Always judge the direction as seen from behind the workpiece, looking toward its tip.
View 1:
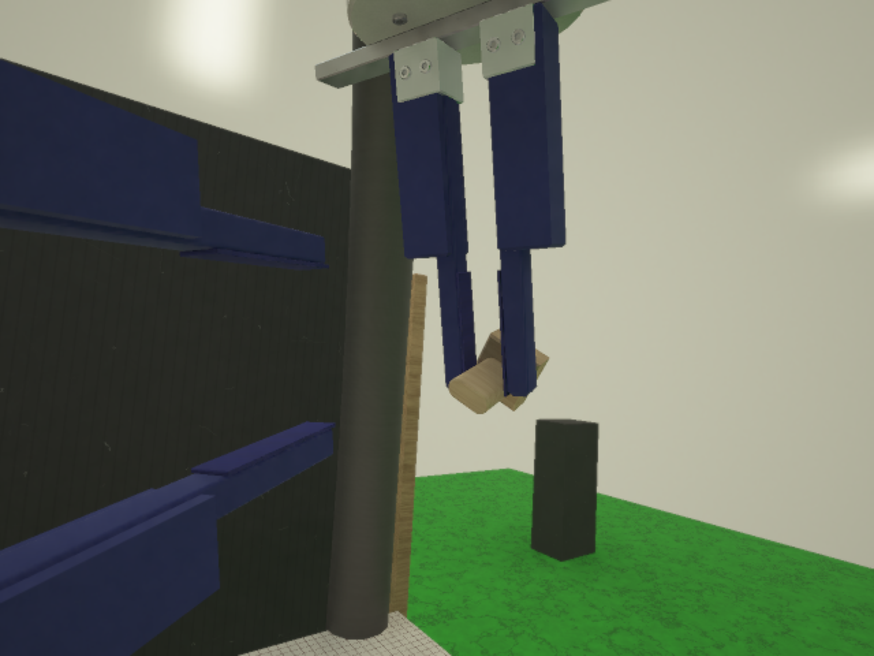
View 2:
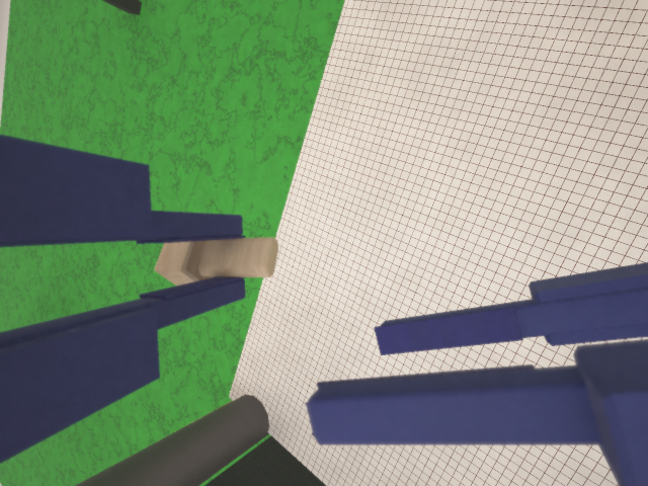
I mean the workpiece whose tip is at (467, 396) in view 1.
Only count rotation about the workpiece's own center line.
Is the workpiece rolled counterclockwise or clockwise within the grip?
Counterclockwise
